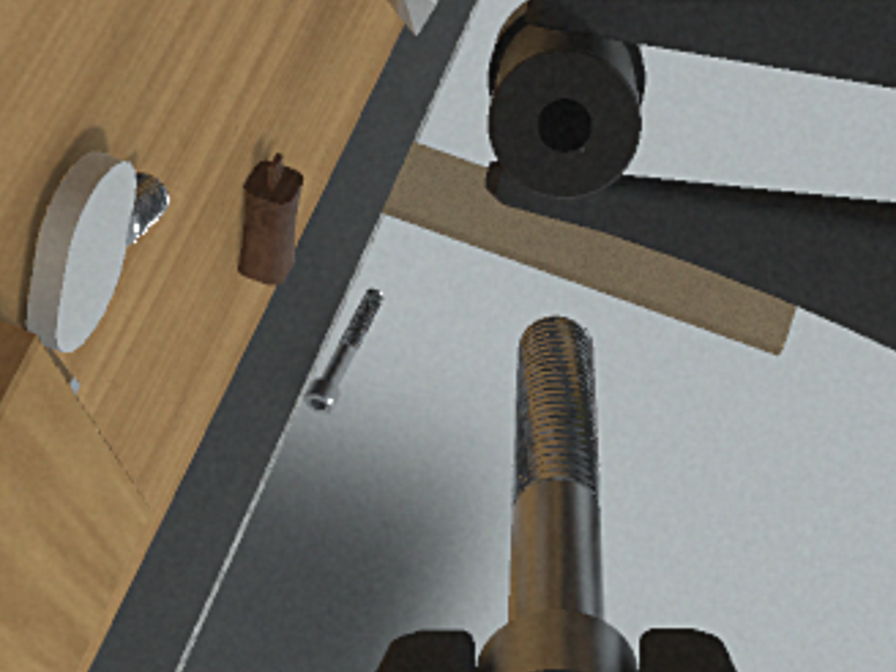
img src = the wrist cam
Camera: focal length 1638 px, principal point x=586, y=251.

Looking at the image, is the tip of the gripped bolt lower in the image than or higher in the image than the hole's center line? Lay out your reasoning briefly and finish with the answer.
Leading end at x=555, y=347, hole at x=564, y=125
Gap along the axis ≈ 66.3 mm
Pushed straight in, it lands at x=564, y=151
Its miss has a component of 25.8 px toward the bottom of the picture
Scale that way ≈ 8.39 px/mm
Offset = 25.8 / 8.39 = 3.1 mm
Final answer: lower

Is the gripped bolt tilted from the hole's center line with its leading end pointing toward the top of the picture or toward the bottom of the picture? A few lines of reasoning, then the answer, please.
Leading end at x=555, y=347
30 mm back along its center line: x=556, y=584
If it were straight, that would be at x=548, y=518
The difference has a component of 68.1 px toward the bottom of the picture
At about 14.83 px/mm, that's 68.1 / 14.83 = 4.6 mm
Its back end leans asin(4.6 / 30) = 9° that way, so its leading end points toward the top of the picture
Final answer: up
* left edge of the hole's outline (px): x=537, y=125
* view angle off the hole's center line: 12 degrees
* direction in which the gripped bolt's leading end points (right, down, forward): [-0.02, -0.43, 0.90]
